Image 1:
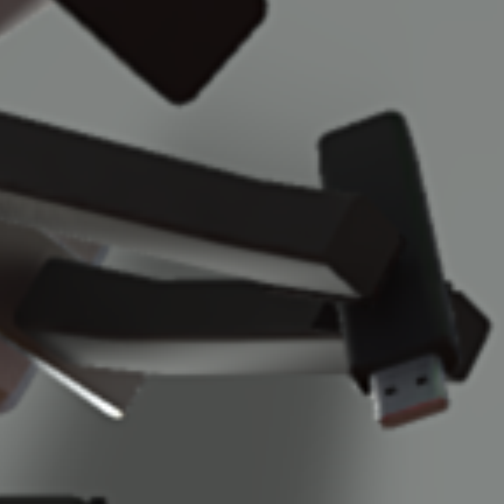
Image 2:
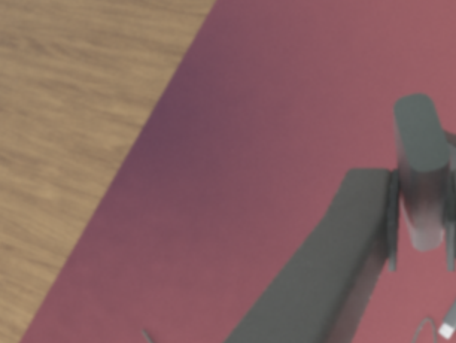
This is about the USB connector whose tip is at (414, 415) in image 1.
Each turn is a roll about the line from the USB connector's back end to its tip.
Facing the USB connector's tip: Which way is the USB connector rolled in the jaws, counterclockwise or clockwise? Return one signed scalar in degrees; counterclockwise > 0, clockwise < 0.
-16.3

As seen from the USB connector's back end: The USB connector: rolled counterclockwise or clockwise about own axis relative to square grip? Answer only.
counterclockwise
